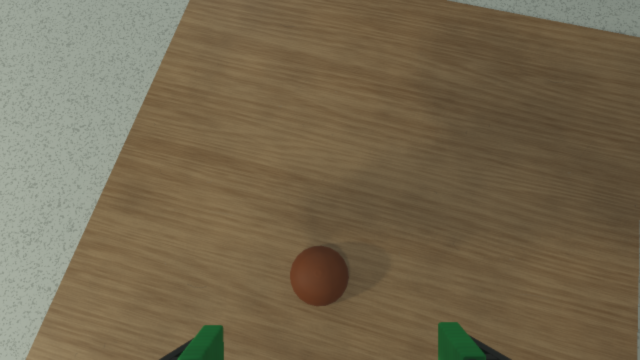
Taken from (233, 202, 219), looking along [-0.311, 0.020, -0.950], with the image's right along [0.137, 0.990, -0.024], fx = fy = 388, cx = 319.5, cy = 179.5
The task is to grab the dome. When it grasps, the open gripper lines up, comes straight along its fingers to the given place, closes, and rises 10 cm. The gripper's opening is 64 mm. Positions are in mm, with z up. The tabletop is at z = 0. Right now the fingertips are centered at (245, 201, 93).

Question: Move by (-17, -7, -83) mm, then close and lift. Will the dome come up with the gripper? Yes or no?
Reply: No

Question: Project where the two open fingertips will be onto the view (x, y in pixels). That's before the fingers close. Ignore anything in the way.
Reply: (250, 297) and (373, 296)

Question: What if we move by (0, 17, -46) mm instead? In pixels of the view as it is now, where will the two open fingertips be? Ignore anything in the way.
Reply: (293, 330) and (448, 328)

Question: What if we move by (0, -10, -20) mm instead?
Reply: (211, 346) and (395, 344)
